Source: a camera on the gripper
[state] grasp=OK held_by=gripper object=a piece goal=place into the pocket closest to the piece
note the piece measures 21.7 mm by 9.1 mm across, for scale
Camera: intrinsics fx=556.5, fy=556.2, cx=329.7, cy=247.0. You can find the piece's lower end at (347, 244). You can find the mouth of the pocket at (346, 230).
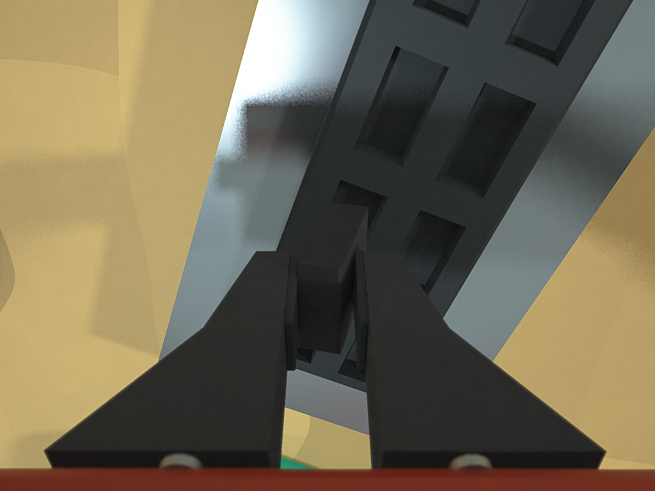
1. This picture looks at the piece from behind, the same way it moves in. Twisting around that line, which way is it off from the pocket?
Counterclockwise.

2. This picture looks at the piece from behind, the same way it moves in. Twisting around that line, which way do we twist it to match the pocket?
Clockwise.

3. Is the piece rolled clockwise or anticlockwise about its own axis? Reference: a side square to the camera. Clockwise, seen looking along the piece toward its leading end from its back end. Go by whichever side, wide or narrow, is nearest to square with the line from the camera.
Anticlockwise

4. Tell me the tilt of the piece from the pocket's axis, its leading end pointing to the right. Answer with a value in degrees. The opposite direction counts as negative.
9

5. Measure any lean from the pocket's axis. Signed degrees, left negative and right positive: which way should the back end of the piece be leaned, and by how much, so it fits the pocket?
+9°

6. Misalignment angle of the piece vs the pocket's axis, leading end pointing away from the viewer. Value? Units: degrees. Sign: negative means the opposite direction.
-2

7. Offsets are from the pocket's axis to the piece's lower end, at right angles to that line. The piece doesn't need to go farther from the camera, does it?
Yes, it does.

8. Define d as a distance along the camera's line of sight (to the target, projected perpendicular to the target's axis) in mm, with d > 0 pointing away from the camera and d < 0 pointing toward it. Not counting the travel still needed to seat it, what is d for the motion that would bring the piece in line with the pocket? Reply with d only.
4.2

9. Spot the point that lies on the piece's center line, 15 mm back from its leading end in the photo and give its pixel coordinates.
(332, 278)

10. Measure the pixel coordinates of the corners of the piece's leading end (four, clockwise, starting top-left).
(332, 203), (365, 207), (362, 283), (331, 278)

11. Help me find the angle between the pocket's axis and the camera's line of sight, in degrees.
27

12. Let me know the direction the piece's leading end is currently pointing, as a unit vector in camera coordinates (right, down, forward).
[0.25, -0.48, 0.84]

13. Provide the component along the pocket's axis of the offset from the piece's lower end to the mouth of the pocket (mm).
15.4

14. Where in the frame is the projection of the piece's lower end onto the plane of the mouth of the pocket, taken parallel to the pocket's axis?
(351, 216)

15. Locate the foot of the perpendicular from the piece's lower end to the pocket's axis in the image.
(342, 259)

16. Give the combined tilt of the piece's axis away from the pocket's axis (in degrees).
9
